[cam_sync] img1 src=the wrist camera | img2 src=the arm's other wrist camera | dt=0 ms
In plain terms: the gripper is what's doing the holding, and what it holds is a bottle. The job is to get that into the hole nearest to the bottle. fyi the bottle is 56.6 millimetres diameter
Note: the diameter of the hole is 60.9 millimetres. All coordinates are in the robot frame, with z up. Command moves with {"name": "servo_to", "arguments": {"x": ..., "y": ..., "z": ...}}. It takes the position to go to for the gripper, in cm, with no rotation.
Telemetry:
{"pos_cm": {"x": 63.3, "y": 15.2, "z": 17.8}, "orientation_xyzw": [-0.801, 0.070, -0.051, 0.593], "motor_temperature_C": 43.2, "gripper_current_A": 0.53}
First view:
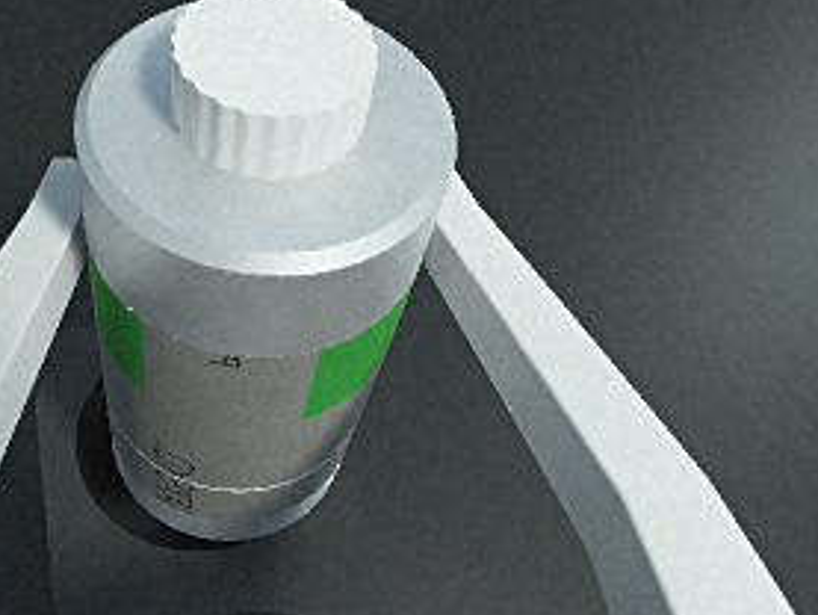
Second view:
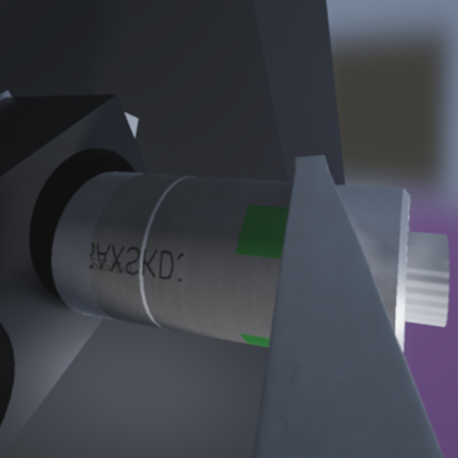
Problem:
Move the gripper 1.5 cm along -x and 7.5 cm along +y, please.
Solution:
{"name": "servo_to", "arguments": {"x": 61.8, "y": 22.7, "z": 17.8}}
